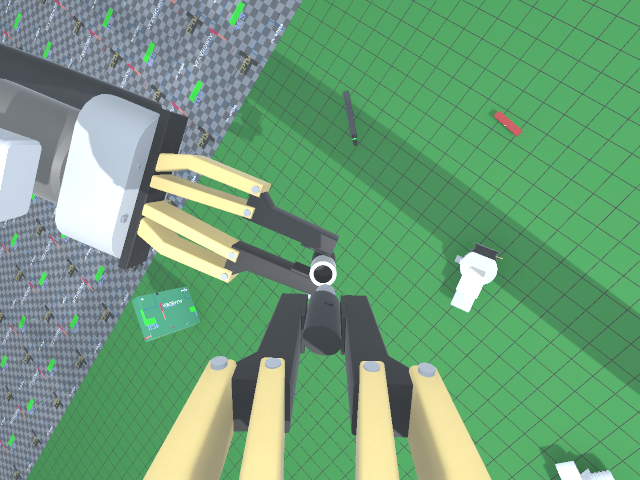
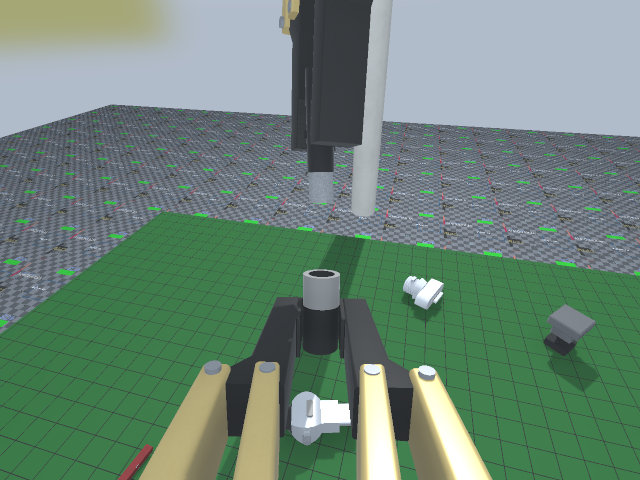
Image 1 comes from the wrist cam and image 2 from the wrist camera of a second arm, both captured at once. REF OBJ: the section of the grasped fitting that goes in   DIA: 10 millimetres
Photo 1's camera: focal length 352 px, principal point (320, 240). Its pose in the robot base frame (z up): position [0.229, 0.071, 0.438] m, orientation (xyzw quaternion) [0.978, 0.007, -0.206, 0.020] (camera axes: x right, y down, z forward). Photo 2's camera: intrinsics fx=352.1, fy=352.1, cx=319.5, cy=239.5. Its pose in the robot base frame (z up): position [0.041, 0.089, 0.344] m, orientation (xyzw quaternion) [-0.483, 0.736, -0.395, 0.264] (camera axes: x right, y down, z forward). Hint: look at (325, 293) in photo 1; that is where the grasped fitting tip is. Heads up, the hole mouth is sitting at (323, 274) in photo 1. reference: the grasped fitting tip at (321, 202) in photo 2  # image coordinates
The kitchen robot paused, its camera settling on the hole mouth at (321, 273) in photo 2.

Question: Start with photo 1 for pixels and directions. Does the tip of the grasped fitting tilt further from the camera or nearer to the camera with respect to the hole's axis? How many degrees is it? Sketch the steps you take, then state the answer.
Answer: If it were straight, the grasped fitting would be seen about 22° from end-on
It's seen about 19° from end-on
Its tail end leans 22 - 19 = 3° nearer to the camera, so its tip points further from the camera
Answer: further, 3 deg

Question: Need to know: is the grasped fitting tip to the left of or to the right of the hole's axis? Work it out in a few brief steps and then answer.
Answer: Tip at (325, 293), hole at (323, 274)
Gap along the axis ≈ 30.0 mm
Pushed straight in, it lands at (326, 274)
Its miss has a component of 3.0 px to the right
Scale that way ≈ 1.72 px/mm
Offset = 3.0 / 1.72 = 1.7 mm
Answer: right

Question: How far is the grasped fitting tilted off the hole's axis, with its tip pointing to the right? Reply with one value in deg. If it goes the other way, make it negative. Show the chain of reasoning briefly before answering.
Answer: Tip at (325, 293)
50 mm back along its center line: (321, 339)
If it were straight, that would be at (323, 345)
The difference has a component of 2.2 px to the left
At about 2.77 px/mm, that's 2.2 / 2.77 = 0.8 mm
Its tail end leans asin(0.8 / 50) = 1° that way, so its tip points to the right
Answer: +1

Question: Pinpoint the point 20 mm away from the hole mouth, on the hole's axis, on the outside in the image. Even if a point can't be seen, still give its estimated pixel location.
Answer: (322, 286)

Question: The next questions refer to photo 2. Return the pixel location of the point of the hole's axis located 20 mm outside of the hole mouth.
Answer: (322, 226)

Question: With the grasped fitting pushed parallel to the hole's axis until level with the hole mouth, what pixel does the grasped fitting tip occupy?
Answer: (319, 272)

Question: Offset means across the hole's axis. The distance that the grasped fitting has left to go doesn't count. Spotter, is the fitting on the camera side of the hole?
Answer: No

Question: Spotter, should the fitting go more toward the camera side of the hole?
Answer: Yes
